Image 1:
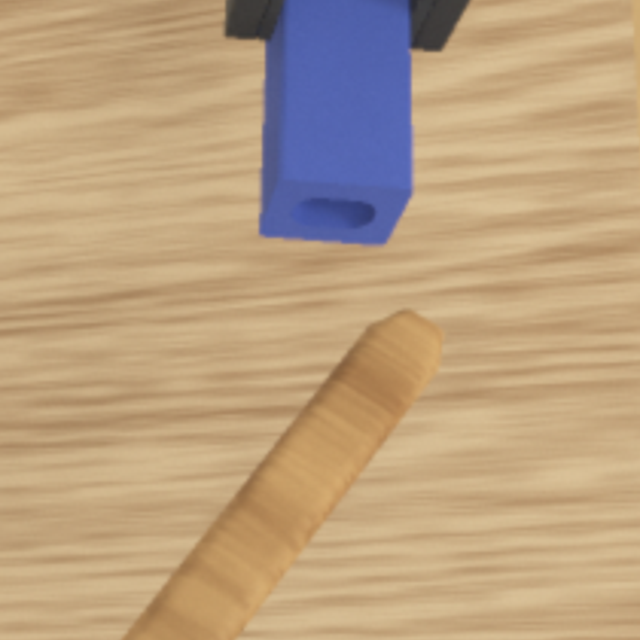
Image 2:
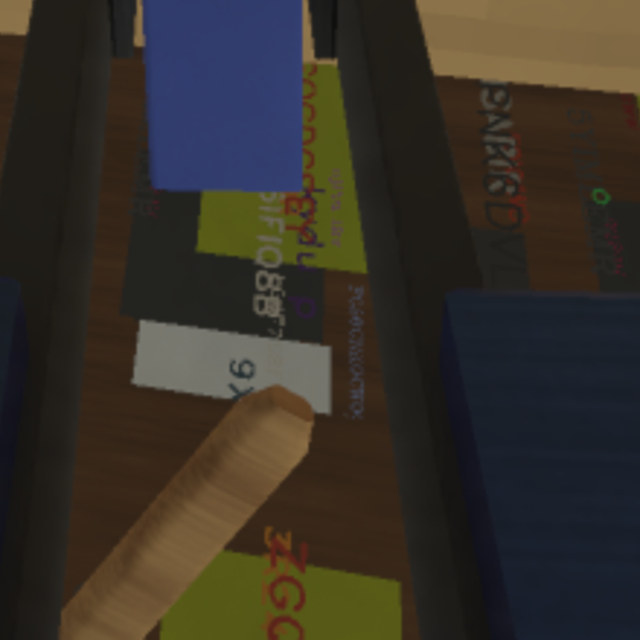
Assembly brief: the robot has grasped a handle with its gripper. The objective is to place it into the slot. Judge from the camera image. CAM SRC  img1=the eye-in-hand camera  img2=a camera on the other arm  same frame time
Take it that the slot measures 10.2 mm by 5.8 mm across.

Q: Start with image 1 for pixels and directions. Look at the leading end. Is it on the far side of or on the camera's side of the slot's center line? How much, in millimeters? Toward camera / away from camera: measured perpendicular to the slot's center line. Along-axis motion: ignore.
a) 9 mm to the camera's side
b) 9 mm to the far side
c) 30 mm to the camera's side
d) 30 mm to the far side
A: a
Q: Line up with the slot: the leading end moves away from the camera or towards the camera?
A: Away
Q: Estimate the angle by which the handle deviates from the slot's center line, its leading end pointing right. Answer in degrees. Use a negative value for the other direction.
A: 30.4
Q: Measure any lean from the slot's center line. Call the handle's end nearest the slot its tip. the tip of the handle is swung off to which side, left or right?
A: right
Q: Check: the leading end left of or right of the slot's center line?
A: Right
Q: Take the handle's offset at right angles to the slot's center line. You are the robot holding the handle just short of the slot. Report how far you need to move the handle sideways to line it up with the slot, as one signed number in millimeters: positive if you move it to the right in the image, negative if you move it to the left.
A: -10 mm
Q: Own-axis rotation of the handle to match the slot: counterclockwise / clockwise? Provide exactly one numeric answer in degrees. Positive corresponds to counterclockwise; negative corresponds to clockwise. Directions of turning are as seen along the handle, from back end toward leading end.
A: -1.1
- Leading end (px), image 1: (421, 324)
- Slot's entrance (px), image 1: (333, 213)
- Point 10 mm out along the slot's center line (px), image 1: (332, 281)
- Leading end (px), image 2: (292, 403)
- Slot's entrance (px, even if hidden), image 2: (225, 148)
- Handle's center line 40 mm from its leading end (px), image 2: (110, 614)
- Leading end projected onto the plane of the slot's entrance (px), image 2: (291, 238)
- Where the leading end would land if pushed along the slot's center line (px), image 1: (417, 157)
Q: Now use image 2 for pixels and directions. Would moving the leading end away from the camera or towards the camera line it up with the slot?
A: Away
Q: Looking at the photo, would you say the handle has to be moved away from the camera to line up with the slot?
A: Yes
